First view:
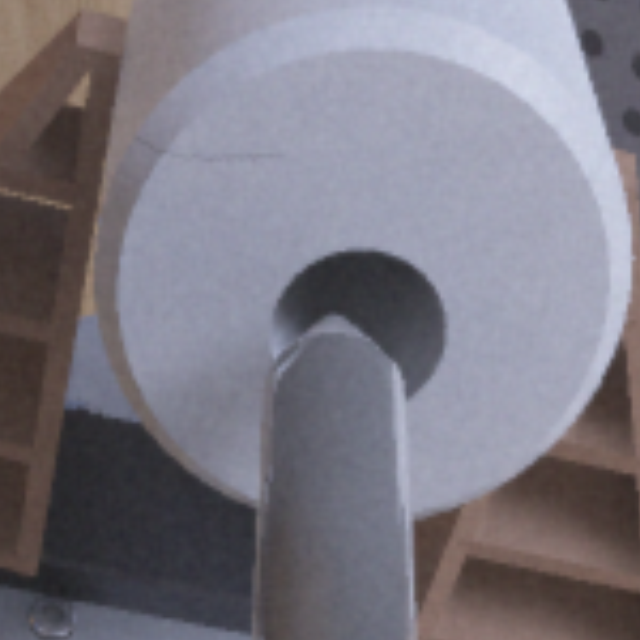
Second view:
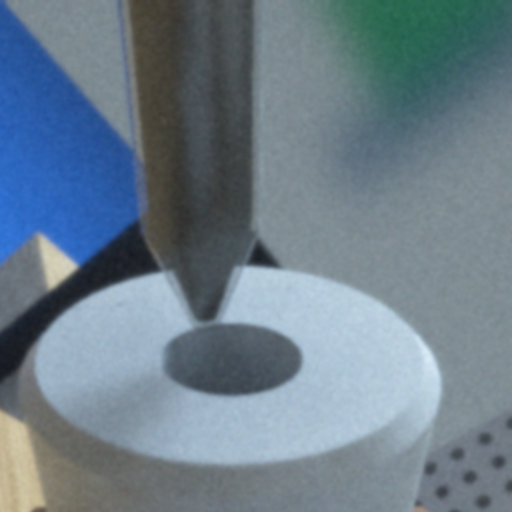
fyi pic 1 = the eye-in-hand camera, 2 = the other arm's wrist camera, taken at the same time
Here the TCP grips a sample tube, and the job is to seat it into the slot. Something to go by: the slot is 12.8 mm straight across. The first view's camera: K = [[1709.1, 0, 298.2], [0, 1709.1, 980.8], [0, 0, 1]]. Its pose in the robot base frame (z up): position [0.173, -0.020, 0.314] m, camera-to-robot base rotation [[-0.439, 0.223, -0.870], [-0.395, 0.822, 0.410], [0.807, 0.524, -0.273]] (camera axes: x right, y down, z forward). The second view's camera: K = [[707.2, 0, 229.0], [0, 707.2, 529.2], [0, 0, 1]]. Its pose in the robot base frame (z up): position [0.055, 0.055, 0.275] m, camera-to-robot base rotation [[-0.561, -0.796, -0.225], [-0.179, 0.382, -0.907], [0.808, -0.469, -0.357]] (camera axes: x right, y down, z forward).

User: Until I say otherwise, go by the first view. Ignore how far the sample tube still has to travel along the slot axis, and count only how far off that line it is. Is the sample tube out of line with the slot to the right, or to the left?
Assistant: left

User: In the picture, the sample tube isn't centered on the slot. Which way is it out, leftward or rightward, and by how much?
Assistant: Leftward, 2 mm
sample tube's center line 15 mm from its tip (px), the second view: (197, 139)
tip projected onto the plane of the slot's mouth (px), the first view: (332, 312)
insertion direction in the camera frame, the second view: [0.00, 0.73, 0.69]

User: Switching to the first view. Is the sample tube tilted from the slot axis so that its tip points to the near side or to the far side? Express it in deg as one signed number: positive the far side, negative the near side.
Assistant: -1
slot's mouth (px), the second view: (231, 356)
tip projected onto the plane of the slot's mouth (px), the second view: (206, 349)
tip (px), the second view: (205, 324)
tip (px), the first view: (333, 330)
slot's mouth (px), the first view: (358, 335)
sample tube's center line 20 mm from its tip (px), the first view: (333, 498)
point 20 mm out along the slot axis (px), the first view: (369, 492)
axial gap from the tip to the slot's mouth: 3 mm
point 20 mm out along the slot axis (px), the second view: (232, 103)

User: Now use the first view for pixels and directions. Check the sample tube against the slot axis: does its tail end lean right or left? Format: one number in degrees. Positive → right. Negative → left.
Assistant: -2

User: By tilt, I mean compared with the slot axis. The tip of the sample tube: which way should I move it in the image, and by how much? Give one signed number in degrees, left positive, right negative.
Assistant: 2°

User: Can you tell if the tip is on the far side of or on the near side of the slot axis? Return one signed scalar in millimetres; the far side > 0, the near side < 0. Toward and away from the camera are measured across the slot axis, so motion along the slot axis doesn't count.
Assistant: -2
